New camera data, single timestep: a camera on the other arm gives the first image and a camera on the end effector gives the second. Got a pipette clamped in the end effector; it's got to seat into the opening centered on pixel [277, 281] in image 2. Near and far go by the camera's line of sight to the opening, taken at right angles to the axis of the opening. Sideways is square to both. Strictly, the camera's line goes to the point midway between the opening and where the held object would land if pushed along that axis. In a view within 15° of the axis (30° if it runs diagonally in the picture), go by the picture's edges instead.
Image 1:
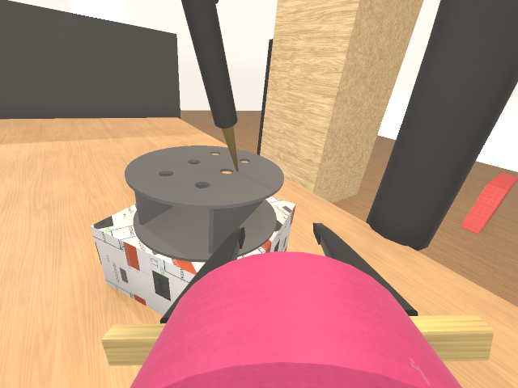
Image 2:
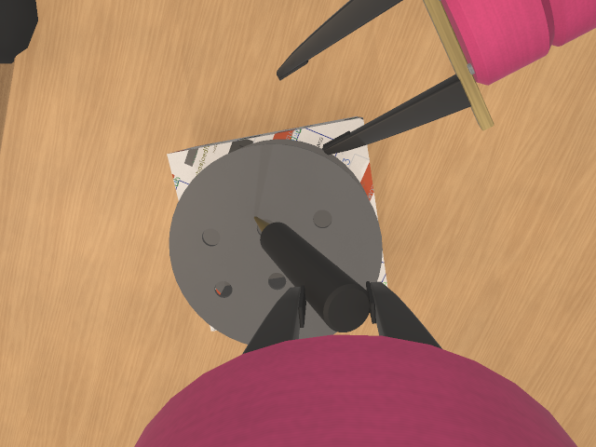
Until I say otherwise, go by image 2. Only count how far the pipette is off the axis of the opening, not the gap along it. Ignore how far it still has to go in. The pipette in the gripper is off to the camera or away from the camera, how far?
To the camera, 28 mm.
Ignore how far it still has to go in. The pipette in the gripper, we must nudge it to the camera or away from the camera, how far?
Away from the camera, 28 mm.
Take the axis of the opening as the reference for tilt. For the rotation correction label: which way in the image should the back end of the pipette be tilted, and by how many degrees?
Left, 20°
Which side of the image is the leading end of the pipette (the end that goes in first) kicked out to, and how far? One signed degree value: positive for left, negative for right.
20°
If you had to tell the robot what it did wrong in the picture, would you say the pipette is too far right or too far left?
I'd say it's too far left.
